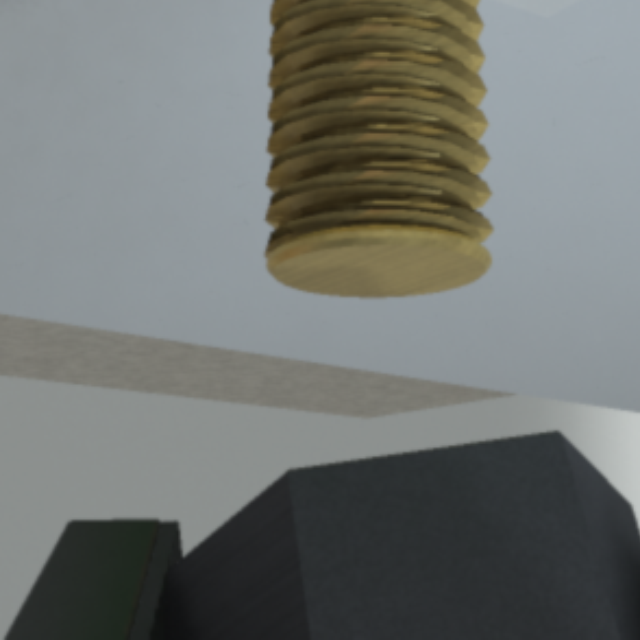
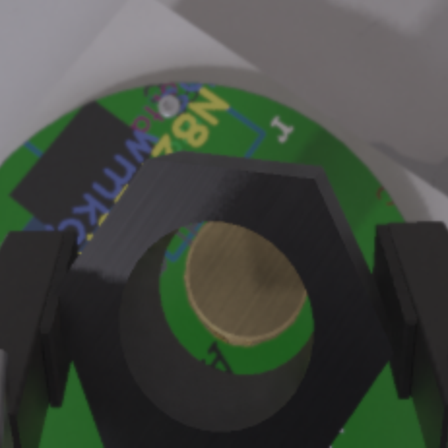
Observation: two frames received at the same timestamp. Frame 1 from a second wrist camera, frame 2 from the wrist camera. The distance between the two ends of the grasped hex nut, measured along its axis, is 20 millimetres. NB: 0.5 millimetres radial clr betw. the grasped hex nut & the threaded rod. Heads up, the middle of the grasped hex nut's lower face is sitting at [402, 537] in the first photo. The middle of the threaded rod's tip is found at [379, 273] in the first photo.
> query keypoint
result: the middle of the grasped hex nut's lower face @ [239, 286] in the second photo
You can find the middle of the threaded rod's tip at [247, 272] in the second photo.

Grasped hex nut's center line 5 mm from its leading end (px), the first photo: [413, 593]
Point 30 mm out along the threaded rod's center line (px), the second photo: [251, 252]
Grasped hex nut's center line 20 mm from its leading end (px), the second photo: [214, 323]
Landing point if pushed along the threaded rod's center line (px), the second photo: [237, 298]
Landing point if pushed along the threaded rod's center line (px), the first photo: [397, 262]
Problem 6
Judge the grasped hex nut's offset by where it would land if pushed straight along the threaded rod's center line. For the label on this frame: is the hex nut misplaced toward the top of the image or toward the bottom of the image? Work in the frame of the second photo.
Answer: Bottom
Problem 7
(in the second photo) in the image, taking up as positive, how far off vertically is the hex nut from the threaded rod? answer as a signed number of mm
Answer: -4 mm
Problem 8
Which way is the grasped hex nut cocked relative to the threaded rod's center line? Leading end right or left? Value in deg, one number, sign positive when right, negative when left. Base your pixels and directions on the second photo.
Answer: 10
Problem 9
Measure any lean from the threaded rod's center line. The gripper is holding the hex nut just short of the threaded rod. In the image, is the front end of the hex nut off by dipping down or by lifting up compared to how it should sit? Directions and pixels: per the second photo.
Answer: up
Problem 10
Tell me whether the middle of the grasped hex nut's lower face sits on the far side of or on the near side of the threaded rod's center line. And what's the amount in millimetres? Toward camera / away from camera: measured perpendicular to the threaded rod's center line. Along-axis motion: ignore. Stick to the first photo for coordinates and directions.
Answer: Near side, 4 mm
